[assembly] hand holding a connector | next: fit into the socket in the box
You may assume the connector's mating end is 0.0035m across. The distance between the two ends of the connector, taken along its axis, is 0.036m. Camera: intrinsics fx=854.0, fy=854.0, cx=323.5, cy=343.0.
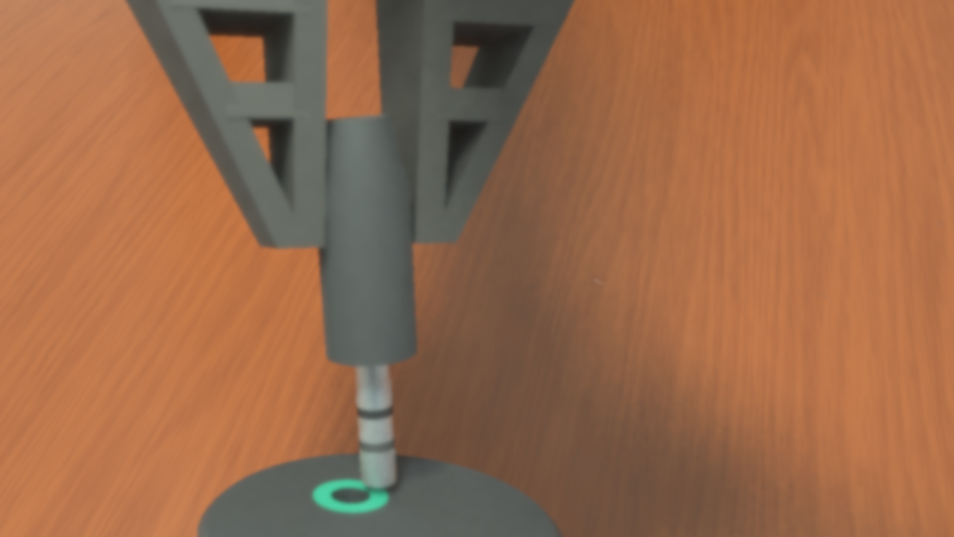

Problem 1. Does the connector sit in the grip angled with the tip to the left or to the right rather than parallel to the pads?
right

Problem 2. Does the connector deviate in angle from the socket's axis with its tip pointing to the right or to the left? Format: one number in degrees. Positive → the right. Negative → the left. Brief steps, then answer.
Tip at (379, 484)
30 mm back along its center line: (361, 185)
If it were straight, that would be at (390, 184)
The difference has a component of 29.1 px to the left
At about 10.88 px/mm, that's 29.1 / 10.88 = 2.7 mm
Its back end leans asin(2.7 / 30) = 5° that way, so its tip points to the right
So: 5

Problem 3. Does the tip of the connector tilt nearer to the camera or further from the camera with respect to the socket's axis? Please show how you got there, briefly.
If it were straight, the connector would be seen about 66° from end-on
It's seen about 64° from end-on
Its back end leans 66 - 64 = 2° nearer to the camera, so its tip points further from the camera
So: further

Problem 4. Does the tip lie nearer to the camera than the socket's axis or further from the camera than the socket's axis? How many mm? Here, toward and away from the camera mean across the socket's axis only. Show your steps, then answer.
Tip at (379, 484), socket at (350, 495)
Gap along the axis ≈ 0.7 mm
Pushed straight in, it lands at (379, 490)
Its miss has a component of 6.4 px further from the camera
Scale that way ≈ 4.15 px/mm
Offset = 6.4 / 4.15 = 1.5 mm
So: 1.5 mm further
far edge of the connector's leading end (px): (379, 479)
